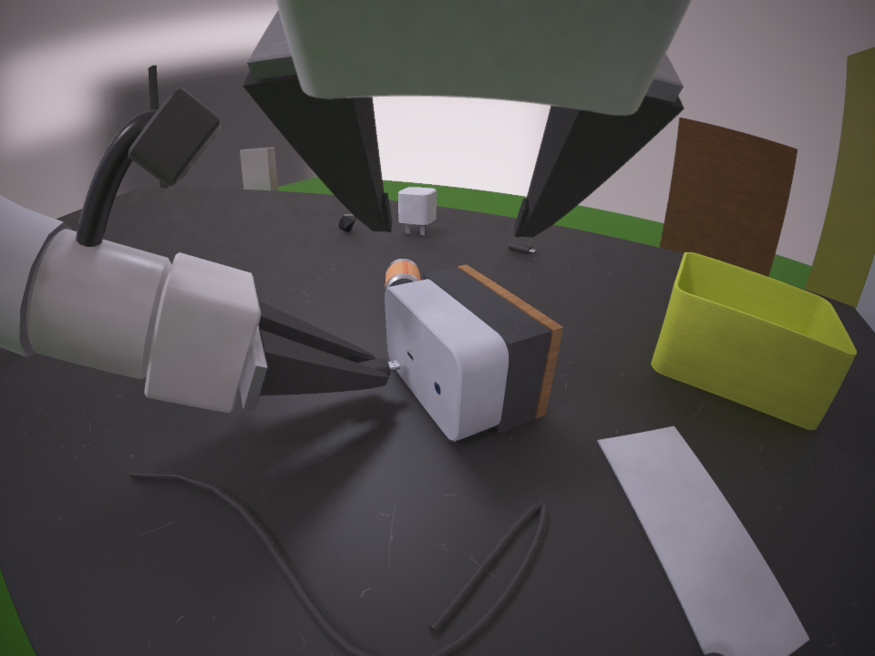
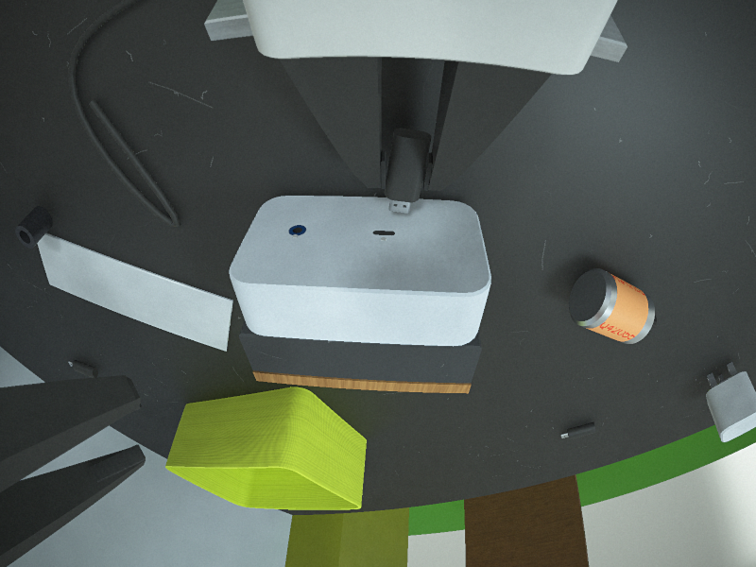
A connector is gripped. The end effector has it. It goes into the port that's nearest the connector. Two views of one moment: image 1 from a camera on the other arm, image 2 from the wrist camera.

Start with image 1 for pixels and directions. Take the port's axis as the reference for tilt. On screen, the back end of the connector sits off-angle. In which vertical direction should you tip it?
Down
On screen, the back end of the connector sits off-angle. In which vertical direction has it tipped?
Up
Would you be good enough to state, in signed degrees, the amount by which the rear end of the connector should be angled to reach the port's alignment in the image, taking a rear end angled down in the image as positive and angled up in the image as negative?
+4°
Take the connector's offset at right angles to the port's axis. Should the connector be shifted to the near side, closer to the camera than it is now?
Yes
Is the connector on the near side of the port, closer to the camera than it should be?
No
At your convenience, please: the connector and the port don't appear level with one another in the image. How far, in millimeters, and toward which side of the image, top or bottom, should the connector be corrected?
Toward the top, 3.1 mm
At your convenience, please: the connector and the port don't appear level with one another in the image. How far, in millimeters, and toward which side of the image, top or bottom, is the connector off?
Toward the bottom, 3.1 mm
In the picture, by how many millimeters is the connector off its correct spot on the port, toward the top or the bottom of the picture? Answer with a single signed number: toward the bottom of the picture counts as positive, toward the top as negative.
+3.1 mm
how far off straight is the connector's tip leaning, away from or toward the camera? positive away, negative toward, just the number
-5°
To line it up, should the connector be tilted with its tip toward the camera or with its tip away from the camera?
Tilt it 5° with its tip away from the camera.
